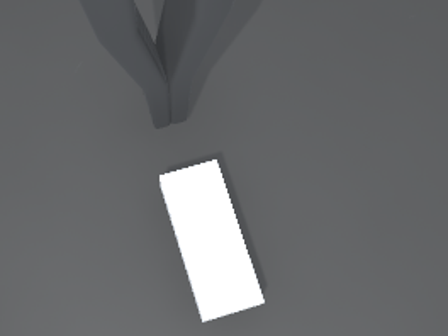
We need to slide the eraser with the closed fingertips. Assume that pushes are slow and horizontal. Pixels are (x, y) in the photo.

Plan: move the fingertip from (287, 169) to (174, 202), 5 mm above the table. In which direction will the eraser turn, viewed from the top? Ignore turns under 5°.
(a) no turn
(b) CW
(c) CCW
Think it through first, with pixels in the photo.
In the photo, it goes mostly left.
The center of mass is at (209, 241).
The push's line passes above the center of mass.
Pushing left, above the center of mass, turns it counterclockwise.
Answer: c
